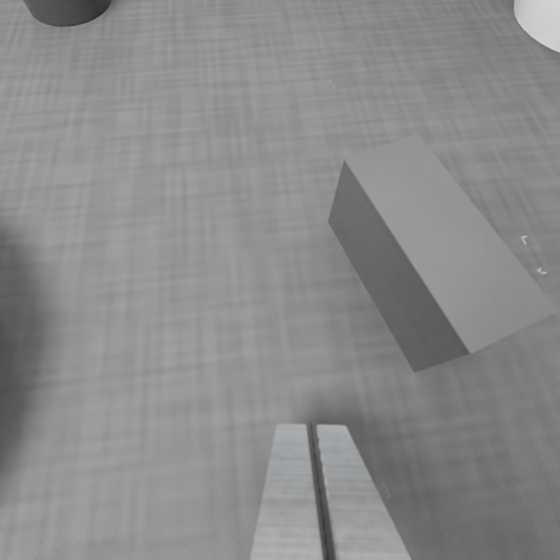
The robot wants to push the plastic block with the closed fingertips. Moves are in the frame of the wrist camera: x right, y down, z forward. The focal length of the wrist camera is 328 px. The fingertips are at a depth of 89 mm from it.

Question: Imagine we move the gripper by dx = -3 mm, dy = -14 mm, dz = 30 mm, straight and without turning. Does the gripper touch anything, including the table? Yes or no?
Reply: Yes

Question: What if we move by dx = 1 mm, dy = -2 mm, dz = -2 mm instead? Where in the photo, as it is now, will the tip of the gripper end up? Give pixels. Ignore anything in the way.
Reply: (312, 437)

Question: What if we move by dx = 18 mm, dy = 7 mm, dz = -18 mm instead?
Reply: (402, 513)
